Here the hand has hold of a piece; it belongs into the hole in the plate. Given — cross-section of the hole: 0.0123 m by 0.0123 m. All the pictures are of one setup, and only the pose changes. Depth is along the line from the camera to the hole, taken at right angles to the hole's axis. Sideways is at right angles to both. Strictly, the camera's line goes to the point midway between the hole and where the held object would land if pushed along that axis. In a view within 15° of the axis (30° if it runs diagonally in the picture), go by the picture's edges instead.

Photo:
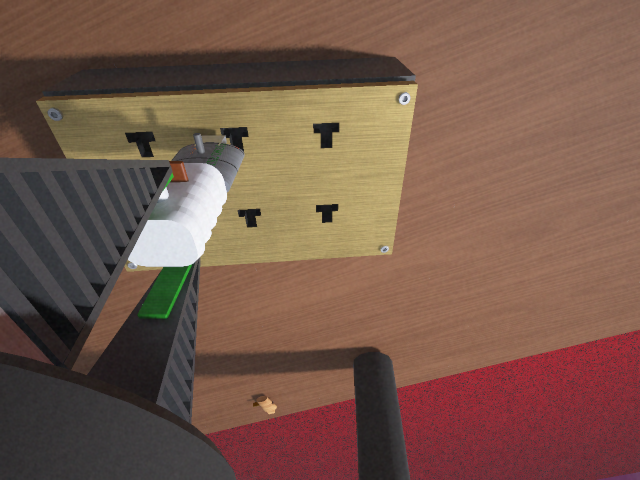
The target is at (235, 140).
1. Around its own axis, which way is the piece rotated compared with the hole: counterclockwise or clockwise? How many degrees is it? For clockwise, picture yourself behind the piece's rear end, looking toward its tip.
0.0°

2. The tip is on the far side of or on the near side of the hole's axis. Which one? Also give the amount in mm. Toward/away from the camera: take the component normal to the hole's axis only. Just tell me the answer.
4.4 mm to the far side

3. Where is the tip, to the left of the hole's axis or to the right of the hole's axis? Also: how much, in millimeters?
7.3 mm left
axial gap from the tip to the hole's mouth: 4.4 mm

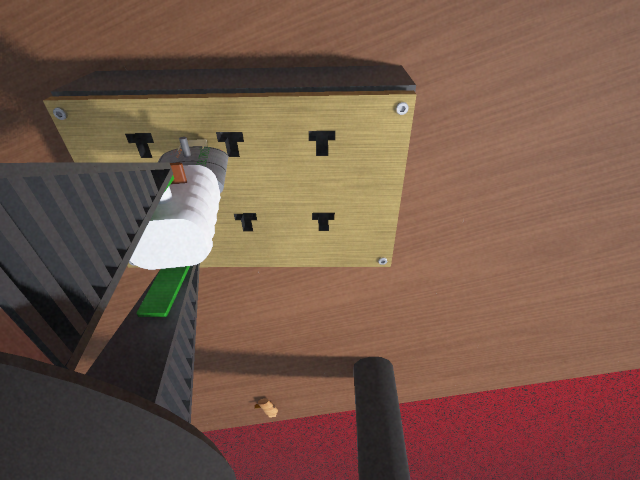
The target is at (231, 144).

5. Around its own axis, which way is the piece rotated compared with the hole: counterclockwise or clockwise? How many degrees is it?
0.7° clockwise

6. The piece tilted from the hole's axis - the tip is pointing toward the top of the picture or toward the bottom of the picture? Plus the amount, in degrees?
1.2° down

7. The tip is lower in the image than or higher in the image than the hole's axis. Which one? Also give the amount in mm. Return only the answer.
0.8 mm lower

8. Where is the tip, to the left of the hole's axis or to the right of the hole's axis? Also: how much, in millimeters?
14.8 mm left
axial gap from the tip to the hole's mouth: 5.2 mm
